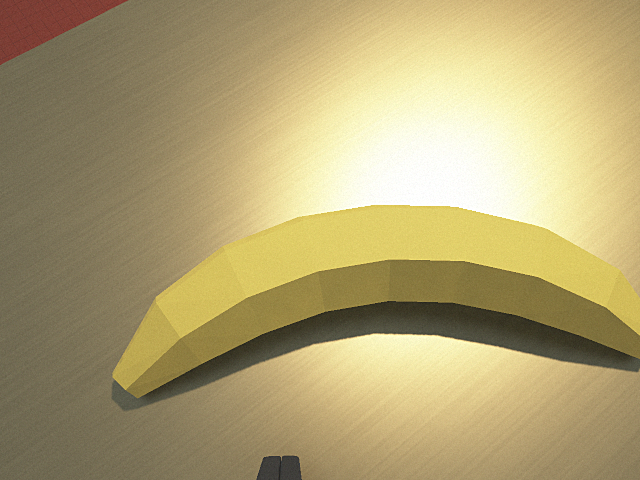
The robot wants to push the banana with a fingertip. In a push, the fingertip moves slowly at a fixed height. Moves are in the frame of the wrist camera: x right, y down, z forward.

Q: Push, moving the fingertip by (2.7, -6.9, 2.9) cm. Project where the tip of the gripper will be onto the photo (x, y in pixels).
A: (379, 195)

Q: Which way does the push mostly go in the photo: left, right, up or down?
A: up

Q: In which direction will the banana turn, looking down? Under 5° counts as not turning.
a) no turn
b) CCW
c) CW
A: c
